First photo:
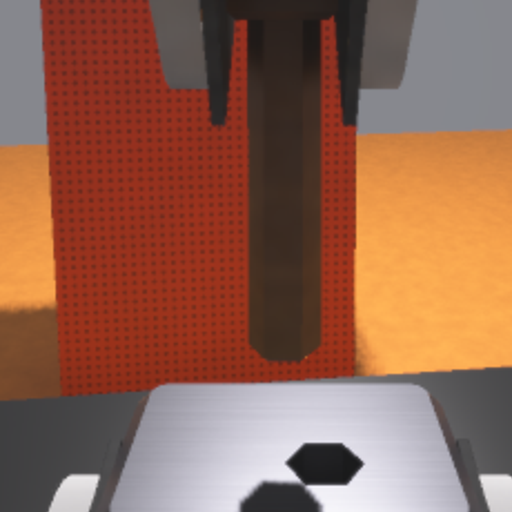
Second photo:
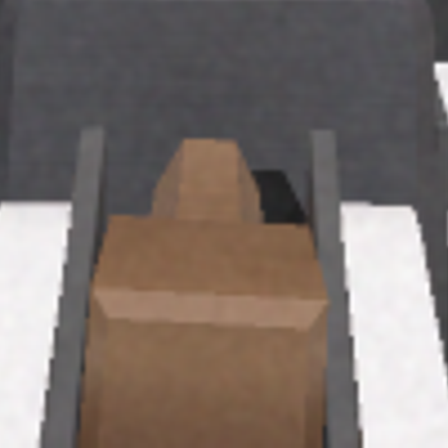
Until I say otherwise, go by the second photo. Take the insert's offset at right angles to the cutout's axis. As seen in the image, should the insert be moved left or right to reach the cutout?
Right

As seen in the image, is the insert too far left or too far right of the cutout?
Too far left

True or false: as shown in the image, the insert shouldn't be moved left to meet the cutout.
True

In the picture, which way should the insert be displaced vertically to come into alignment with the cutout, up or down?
Down
